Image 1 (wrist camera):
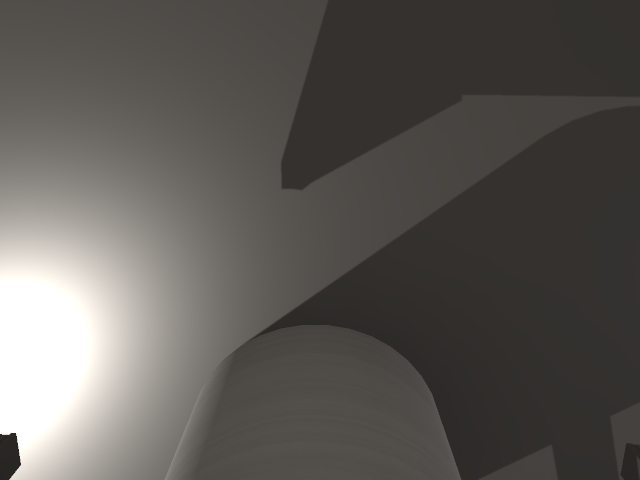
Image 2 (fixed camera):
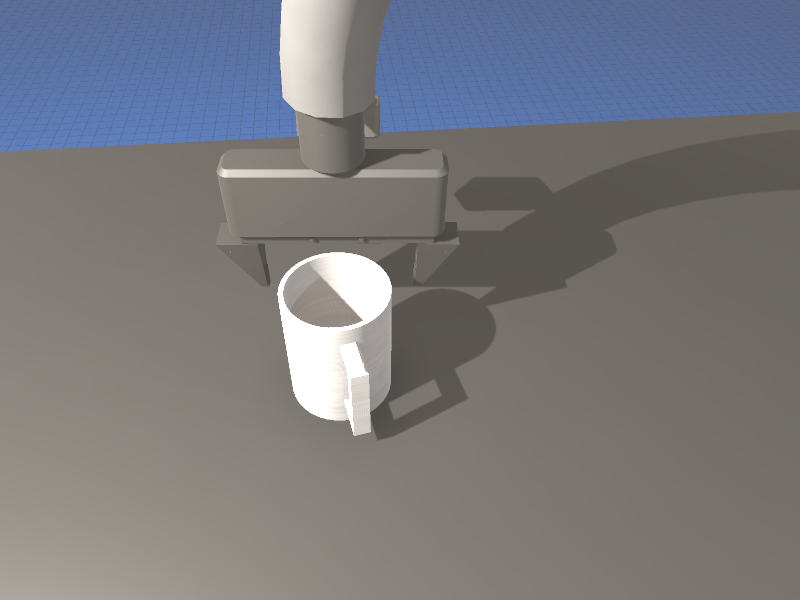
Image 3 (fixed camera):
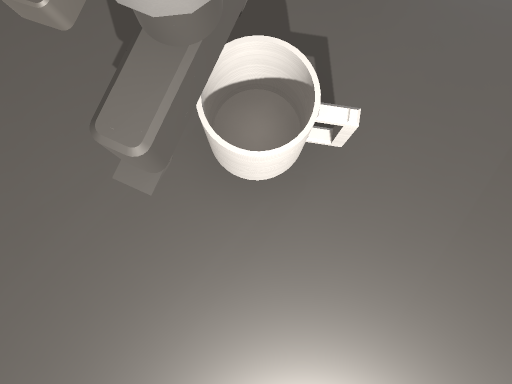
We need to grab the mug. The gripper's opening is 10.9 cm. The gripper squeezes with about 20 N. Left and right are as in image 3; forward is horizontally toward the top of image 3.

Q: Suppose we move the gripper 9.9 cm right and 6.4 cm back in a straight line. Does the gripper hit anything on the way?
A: No
